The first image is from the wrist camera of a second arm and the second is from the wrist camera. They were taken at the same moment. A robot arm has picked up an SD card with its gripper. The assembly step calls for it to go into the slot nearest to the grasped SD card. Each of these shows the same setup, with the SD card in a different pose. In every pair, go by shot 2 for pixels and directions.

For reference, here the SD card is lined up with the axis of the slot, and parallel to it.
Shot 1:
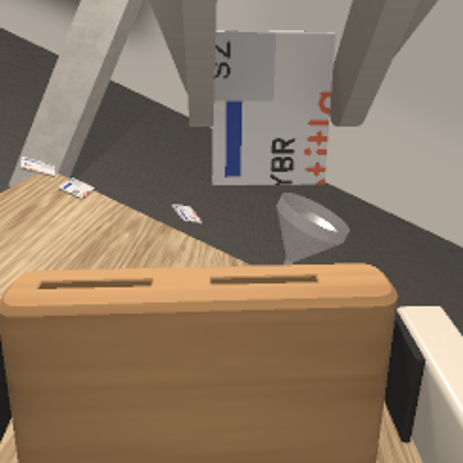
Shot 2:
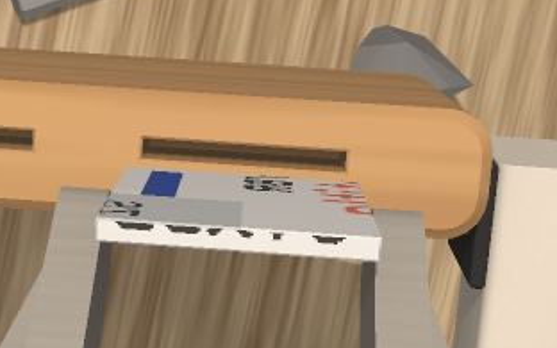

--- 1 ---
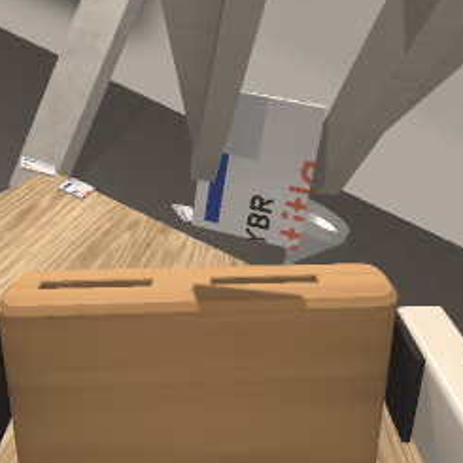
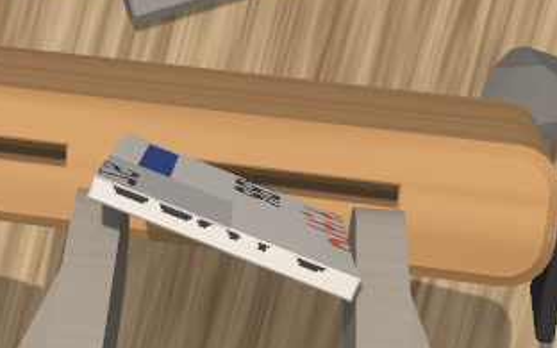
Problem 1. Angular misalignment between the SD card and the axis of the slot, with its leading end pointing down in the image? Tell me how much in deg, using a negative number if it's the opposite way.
0
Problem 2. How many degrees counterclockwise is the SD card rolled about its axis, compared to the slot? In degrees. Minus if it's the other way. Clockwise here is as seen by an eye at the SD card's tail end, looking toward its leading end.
-16
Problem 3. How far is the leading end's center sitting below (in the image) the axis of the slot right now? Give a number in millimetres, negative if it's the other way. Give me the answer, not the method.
-1.4
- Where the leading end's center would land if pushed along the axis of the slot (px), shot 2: (244, 170)

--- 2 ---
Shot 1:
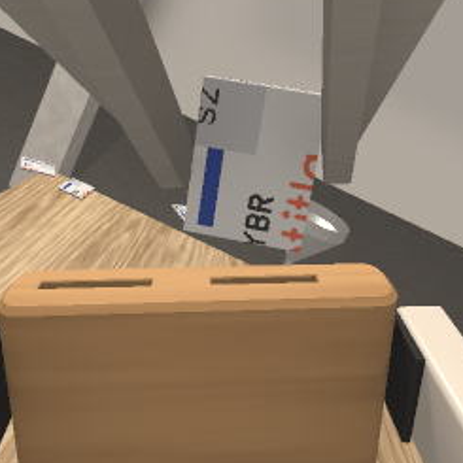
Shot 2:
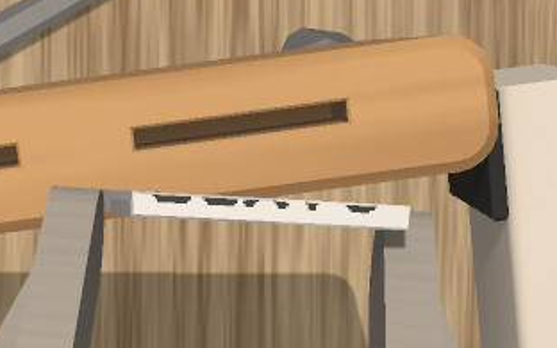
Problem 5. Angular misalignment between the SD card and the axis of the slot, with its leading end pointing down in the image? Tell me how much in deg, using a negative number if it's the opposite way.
+5
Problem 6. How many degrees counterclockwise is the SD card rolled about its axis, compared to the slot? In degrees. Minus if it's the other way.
-11
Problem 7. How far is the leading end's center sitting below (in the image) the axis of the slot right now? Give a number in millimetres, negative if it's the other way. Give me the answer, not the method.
+7.6
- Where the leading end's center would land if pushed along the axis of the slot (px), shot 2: (194, 192)

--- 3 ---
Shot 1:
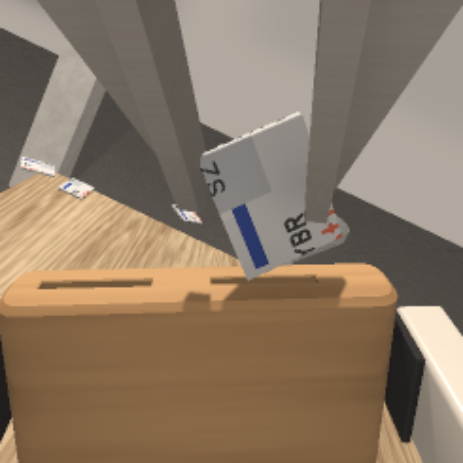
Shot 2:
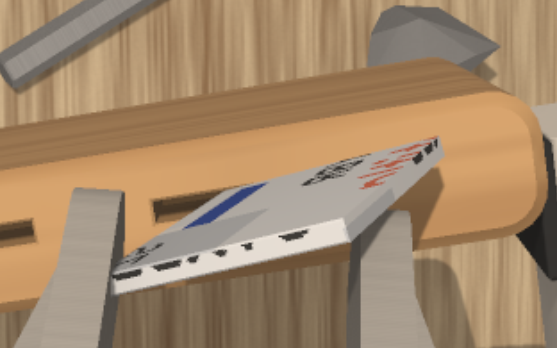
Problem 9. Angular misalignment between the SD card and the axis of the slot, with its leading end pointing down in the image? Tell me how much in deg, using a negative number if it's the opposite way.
-6
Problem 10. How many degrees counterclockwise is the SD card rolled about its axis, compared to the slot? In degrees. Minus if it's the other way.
+9
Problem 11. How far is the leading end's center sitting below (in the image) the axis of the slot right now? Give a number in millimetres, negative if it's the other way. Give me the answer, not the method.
-3.1
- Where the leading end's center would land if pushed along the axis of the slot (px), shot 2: (329, 167)

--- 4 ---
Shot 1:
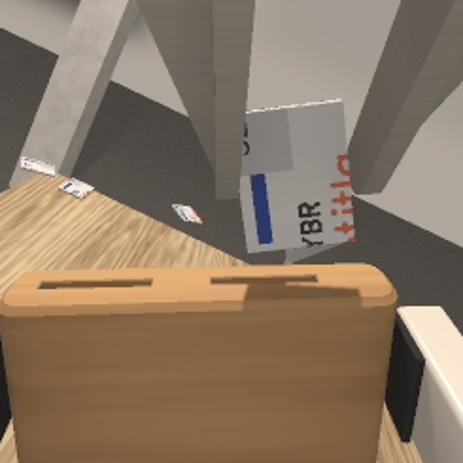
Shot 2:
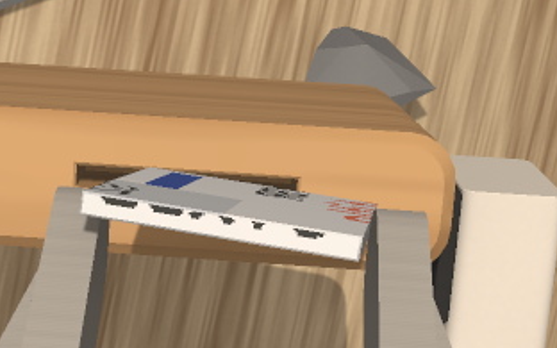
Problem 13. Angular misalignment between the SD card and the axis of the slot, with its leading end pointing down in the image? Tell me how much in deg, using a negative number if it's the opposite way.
+5
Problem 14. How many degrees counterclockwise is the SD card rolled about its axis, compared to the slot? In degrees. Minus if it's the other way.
-4
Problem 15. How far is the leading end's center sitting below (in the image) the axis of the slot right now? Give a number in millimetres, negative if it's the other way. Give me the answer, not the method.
-0.1
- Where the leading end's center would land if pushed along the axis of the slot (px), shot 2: (259, 183)
